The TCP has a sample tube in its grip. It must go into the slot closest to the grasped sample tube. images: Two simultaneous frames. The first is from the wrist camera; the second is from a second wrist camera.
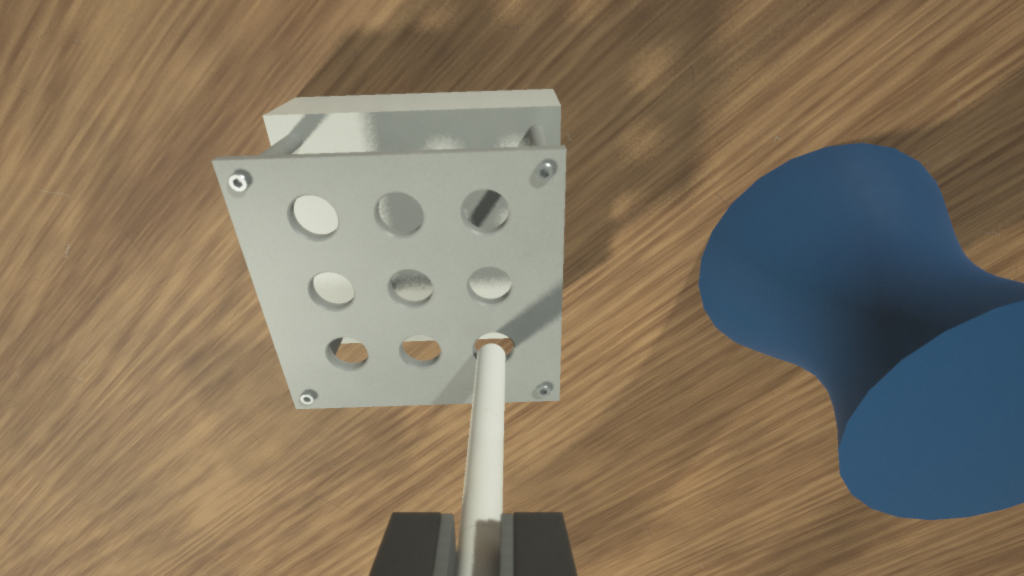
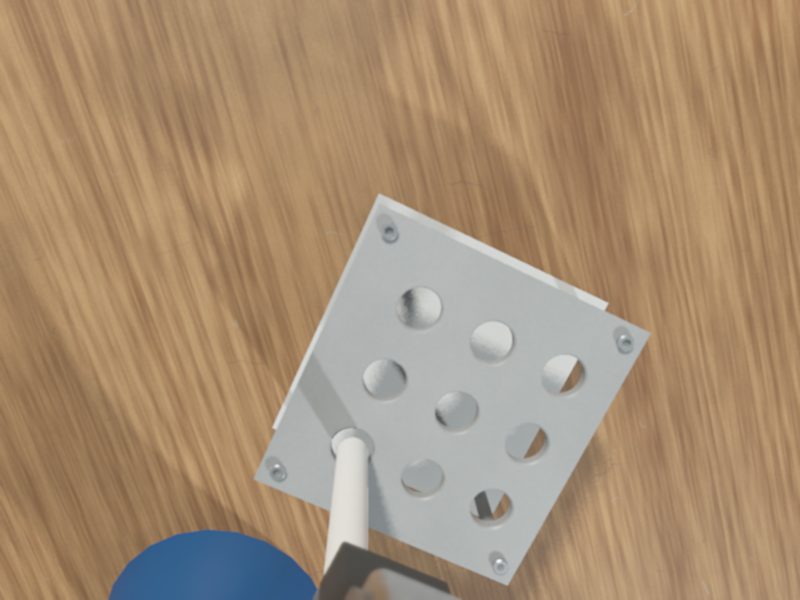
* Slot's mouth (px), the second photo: [351, 449]
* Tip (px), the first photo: [491, 353]
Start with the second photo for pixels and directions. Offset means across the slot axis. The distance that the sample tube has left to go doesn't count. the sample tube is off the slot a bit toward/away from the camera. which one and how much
toward, 0.7 mm
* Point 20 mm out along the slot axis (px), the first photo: [493, 394]
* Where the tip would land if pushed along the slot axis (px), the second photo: [353, 446]
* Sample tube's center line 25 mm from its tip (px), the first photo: [488, 408]
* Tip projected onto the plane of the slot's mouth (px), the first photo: [491, 349]
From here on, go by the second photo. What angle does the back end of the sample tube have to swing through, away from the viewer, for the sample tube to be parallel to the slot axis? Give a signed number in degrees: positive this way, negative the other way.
0.0
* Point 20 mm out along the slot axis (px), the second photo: [345, 484]
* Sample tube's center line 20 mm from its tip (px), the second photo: [350, 486]
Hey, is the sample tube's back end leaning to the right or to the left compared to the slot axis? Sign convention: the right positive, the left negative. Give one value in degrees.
3.1
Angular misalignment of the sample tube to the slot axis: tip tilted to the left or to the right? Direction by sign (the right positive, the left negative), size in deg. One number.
-3.1
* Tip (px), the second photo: [352, 450]
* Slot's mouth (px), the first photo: [494, 349]
